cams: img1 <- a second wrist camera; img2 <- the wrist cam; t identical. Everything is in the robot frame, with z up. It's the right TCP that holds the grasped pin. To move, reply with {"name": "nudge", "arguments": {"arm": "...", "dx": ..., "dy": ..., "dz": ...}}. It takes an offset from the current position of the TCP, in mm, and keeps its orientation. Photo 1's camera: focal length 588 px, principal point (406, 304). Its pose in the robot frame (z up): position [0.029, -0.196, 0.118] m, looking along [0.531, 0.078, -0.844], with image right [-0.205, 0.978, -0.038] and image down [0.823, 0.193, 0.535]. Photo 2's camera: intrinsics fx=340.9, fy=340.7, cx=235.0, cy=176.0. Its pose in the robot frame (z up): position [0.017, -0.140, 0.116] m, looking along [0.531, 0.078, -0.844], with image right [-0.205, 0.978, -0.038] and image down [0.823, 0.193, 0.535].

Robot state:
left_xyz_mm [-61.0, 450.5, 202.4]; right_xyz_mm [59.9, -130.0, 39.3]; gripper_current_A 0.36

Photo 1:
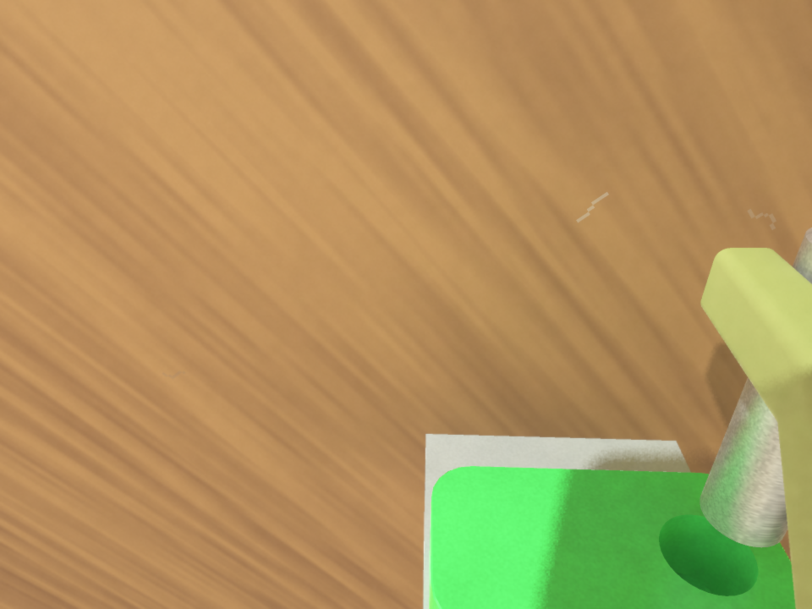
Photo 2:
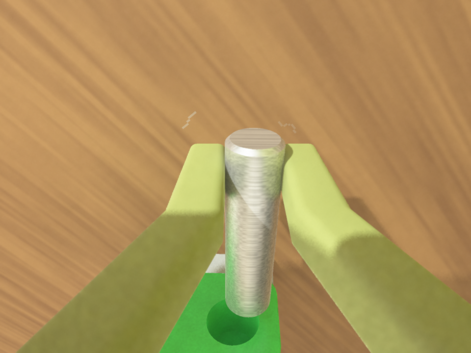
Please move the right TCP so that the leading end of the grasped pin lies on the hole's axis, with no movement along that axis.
{"name": "nudge", "arguments": {"arm": "right", "dx": 0.9, "dy": -4.4, "dz": 2.1}}
